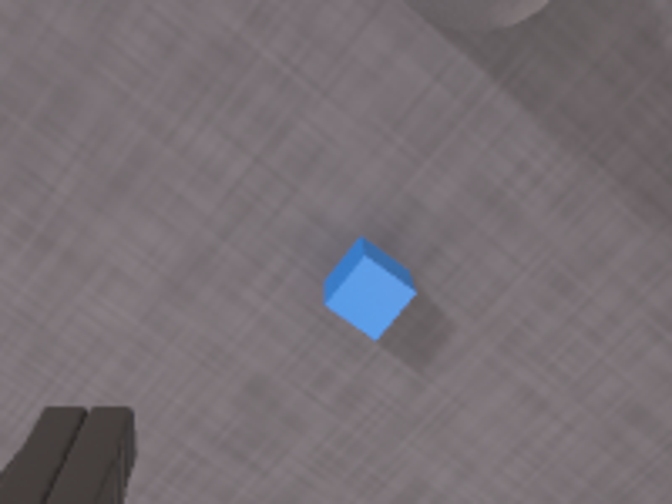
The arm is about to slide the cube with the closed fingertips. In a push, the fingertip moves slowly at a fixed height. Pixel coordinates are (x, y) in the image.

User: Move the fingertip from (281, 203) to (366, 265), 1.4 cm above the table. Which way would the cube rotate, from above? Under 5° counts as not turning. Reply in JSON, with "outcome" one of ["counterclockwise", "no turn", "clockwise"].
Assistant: {"outcome": "clockwise"}
